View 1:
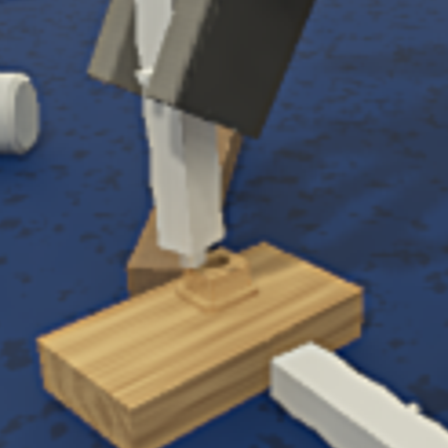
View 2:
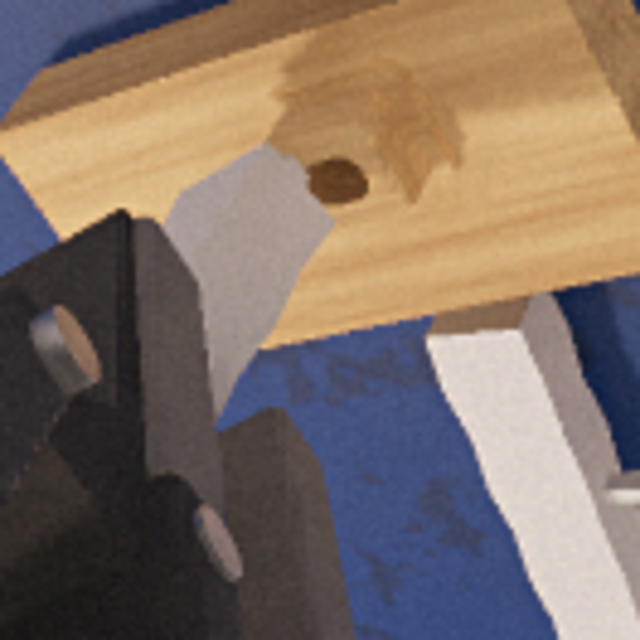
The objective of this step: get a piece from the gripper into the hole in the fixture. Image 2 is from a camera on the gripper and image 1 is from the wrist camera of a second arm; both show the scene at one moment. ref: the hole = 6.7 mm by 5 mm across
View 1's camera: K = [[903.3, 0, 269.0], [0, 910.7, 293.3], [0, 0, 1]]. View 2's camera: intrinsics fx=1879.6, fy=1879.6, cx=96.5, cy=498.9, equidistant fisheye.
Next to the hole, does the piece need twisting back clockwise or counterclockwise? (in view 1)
clockwise

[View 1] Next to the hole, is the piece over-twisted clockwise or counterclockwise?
counterclockwise

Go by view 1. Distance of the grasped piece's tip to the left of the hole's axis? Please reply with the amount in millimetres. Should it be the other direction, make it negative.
5.3

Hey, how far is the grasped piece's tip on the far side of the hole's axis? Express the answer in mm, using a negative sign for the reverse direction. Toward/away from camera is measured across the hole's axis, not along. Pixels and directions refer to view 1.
-0.8

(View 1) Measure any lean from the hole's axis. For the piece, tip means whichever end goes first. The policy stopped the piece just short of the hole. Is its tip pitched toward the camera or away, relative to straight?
Its tip is pitched toward the camera.

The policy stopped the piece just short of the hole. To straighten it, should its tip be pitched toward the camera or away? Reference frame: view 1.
Its tip should be pitched away from the camera.

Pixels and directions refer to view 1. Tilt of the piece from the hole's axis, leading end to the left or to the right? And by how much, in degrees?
Right, 1 degree

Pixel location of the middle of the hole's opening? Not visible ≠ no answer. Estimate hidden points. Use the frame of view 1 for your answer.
(216, 262)

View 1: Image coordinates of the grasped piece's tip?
(193, 262)

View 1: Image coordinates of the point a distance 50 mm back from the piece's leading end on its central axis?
(174, 36)

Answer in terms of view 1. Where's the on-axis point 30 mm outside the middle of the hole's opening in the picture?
(211, 135)

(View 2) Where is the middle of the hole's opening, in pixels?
(334, 182)

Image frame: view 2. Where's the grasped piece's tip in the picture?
(278, 174)

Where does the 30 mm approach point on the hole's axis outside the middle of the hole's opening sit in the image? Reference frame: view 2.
(215, 402)

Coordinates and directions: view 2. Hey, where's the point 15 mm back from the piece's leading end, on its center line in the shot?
(215, 271)

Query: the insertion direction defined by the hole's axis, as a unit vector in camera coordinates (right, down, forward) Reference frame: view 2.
[0.40, -0.70, 0.58]

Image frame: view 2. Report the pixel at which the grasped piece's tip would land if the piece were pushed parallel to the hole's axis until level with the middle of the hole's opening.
(280, 171)

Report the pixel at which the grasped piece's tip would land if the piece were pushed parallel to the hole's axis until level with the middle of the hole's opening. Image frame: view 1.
(193, 264)
